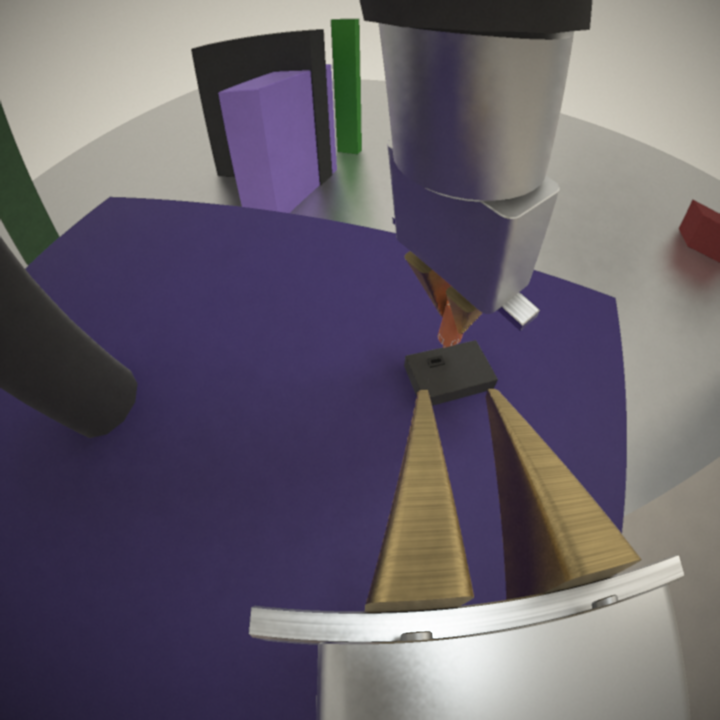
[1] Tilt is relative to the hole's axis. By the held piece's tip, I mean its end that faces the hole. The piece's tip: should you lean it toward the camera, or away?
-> toward
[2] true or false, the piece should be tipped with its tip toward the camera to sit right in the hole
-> true
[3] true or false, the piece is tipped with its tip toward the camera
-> false
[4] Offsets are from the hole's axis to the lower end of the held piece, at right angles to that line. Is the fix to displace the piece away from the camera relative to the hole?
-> No
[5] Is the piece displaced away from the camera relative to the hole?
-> Yes
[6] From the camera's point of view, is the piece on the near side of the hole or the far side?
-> The far side.
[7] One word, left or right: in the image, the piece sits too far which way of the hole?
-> right
